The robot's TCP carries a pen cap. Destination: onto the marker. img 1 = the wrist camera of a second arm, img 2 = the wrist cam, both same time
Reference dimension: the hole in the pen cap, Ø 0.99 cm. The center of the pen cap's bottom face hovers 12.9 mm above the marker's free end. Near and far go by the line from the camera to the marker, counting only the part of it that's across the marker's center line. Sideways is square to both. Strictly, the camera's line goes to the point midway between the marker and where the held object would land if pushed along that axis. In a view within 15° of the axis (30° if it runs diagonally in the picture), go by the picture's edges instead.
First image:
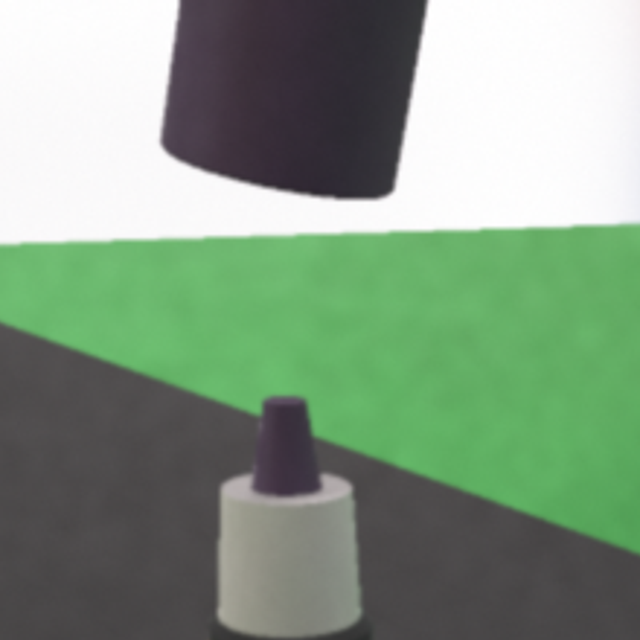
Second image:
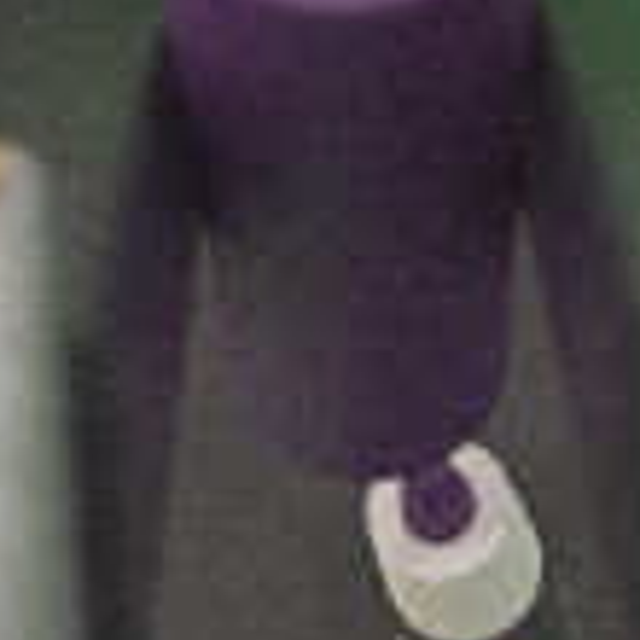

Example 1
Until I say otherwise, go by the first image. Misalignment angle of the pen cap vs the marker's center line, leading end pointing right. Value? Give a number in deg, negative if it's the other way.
-10
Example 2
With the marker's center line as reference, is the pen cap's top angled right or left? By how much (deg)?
10° right
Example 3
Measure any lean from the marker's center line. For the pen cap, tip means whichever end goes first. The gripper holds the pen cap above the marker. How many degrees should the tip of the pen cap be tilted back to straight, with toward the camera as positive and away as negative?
+4°
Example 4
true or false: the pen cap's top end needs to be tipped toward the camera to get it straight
false
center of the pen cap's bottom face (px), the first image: (278, 170)
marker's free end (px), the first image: (284, 400)
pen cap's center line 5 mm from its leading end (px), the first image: (292, 79)
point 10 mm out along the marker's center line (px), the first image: (280, 224)
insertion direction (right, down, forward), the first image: [-0.03, 0.94, 0.35]
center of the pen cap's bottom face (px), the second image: (368, 348)
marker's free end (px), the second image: (420, 464)
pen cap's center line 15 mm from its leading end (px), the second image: (361, 202)
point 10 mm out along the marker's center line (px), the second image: (382, 374)
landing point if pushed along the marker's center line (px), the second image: (419, 466)
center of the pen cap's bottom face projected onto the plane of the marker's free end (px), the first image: (283, 400)
